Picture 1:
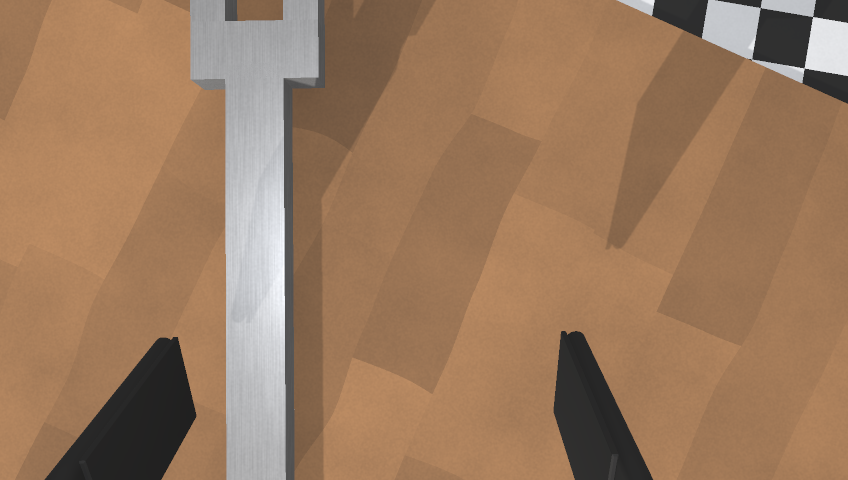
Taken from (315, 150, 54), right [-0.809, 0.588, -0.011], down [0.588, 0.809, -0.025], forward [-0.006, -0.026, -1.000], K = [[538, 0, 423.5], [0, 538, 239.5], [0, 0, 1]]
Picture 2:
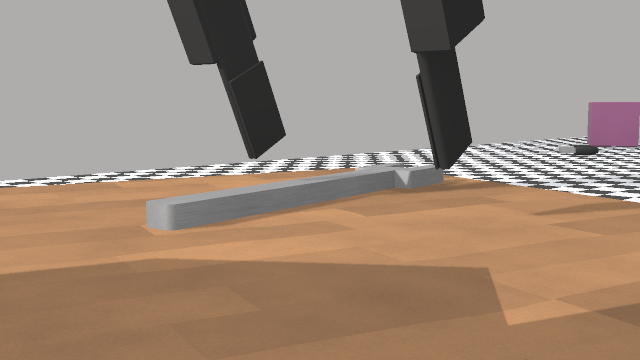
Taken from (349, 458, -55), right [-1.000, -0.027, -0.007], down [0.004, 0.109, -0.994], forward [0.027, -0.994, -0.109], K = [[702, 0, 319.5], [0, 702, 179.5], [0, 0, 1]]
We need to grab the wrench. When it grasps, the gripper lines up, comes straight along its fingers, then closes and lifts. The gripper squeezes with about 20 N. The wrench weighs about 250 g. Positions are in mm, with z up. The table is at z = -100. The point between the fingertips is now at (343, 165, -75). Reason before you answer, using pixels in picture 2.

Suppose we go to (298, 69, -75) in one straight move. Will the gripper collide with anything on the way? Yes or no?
Path of the gripper's tip: (352, 150) to (431, 138)
Height above the table: 25 mm to 25 mm
Nothing is in the way.
Answer: No
